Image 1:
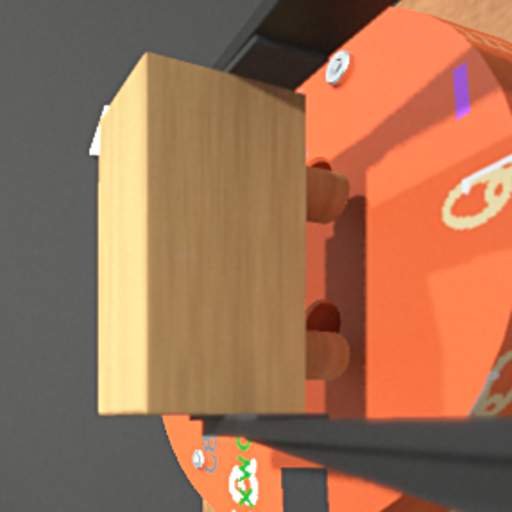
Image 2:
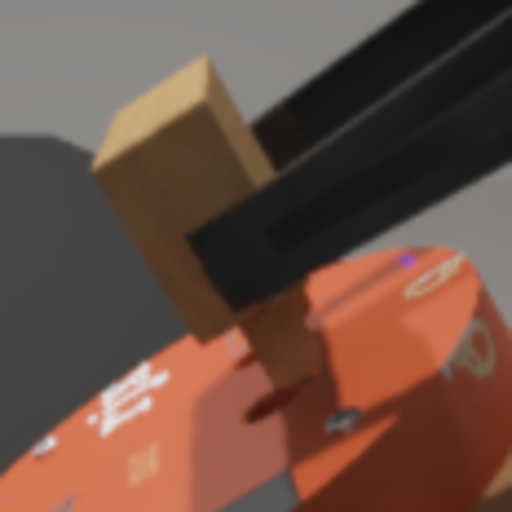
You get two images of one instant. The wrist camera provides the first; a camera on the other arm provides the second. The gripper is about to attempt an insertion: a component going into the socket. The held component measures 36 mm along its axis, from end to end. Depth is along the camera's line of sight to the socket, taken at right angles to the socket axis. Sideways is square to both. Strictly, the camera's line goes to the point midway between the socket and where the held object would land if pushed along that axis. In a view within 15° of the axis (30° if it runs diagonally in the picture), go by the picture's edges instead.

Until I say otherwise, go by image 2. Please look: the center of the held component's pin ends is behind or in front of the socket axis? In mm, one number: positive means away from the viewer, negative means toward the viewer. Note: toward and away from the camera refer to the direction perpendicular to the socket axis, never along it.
-6.8

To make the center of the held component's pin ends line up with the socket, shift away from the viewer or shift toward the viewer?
away

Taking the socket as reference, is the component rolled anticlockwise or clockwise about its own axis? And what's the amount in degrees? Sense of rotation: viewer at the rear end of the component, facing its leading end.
clockwise, 4 degrees

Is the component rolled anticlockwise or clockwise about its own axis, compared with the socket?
clockwise

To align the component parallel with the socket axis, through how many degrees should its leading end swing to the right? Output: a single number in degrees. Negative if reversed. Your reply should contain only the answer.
1

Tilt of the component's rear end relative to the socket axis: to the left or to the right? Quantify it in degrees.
right, 1 degree

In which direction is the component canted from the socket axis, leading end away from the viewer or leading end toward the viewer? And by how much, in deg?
0 degrees
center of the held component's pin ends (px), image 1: [332, 278]
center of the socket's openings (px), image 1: [315, 255]
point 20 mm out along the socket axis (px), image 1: [212, 242]
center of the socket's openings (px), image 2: [262, 376]
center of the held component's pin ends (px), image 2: [296, 346]
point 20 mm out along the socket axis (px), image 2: [185, 256]
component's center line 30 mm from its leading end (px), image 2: [179, 148]
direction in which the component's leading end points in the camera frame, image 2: [0.54, 0.78, 0.32]
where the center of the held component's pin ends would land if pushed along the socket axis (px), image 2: [307, 364]
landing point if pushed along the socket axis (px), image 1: [348, 279]

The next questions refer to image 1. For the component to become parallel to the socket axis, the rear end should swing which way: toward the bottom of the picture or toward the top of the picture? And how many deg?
down, 1 degree
